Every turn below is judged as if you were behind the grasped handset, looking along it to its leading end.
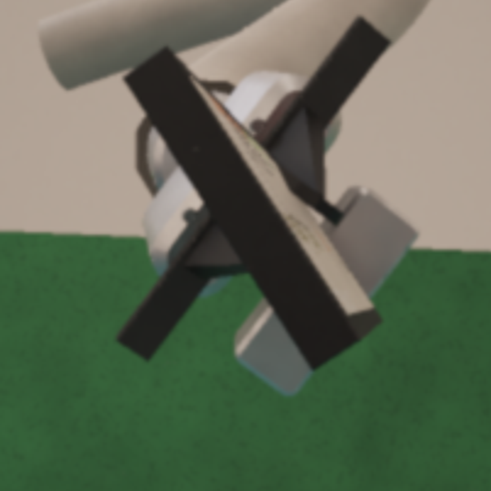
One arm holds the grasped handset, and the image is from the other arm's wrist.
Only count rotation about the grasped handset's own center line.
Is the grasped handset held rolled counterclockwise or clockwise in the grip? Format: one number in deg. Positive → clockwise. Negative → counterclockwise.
-19
